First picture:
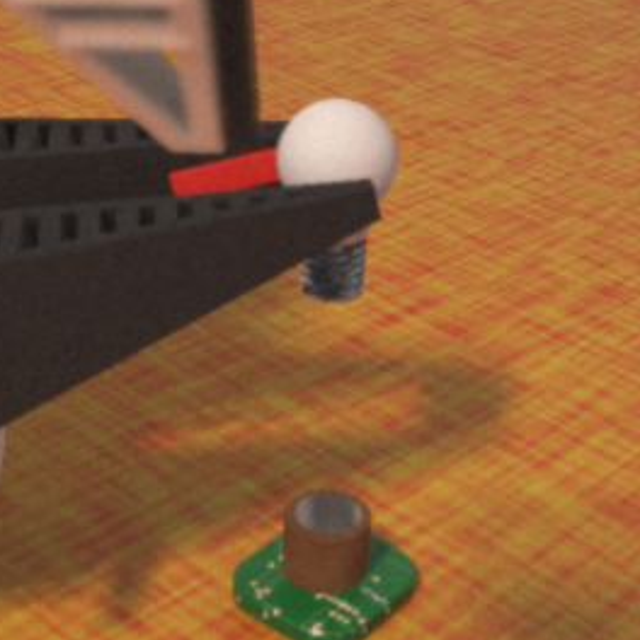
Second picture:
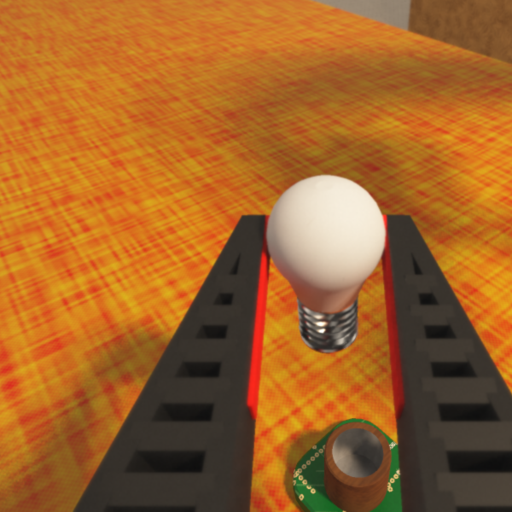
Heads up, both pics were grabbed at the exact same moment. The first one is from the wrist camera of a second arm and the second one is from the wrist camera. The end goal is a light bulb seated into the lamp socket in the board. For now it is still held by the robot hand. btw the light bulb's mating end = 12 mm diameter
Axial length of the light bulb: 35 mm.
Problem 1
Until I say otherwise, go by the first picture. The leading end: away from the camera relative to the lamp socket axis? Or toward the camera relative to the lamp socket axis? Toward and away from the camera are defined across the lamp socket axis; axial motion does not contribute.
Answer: away

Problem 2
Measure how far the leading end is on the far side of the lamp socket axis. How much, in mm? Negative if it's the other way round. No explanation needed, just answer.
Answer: 7.6

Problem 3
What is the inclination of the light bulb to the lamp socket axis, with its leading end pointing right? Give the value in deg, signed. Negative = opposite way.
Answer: 1.3

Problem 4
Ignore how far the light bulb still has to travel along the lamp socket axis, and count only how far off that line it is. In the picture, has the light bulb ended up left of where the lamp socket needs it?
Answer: Yes

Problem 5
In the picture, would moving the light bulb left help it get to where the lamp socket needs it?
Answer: No

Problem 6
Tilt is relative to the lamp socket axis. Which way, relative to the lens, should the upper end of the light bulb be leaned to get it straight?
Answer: Toward the lens

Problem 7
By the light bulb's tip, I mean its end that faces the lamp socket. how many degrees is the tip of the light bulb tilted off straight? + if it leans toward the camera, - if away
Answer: +1.6°

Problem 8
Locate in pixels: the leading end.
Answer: (332, 289)

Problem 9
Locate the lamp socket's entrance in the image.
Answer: (328, 513)

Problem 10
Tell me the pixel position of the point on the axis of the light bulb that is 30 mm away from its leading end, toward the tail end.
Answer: (338, 132)

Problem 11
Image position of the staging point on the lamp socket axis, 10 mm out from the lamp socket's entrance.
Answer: (331, 470)

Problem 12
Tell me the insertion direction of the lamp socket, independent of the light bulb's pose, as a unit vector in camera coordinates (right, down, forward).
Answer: [-0.08, 0.86, 0.50]

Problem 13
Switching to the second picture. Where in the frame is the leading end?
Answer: (328, 331)

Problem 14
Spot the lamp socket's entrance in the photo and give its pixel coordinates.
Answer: (357, 451)

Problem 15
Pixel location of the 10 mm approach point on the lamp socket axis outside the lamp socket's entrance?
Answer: (359, 428)

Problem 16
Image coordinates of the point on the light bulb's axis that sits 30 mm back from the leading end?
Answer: (325, 211)

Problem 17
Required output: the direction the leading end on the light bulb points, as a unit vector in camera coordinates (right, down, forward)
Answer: [0.02, 0.83, 0.55]

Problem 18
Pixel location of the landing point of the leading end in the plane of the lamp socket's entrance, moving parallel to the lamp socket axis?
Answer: (326, 455)

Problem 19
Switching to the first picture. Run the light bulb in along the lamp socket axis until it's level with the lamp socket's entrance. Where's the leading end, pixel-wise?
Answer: (319, 489)
